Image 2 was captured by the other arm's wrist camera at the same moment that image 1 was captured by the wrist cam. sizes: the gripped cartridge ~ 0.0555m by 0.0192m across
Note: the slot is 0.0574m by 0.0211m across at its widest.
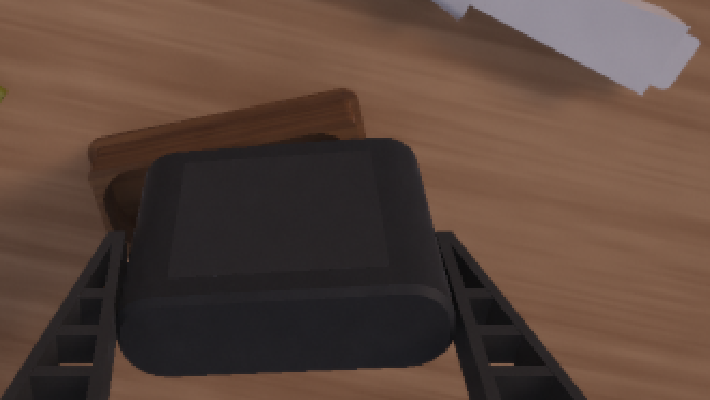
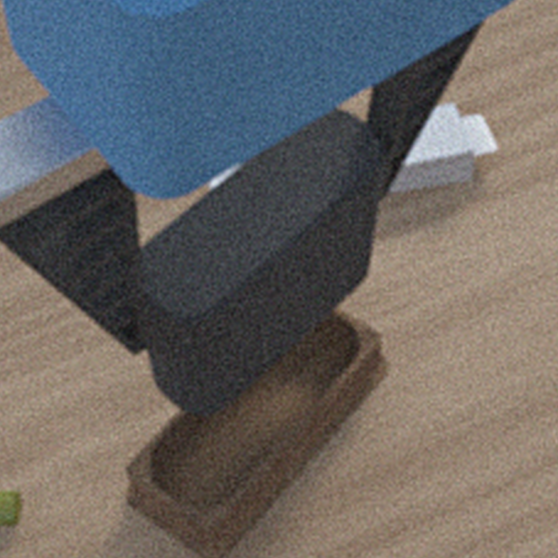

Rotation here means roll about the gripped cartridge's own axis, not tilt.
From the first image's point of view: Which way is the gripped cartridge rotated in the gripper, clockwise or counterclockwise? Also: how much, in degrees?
Counterclockwise, 7°

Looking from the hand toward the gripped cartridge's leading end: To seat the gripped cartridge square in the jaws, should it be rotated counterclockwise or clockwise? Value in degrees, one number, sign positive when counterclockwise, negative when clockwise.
-7
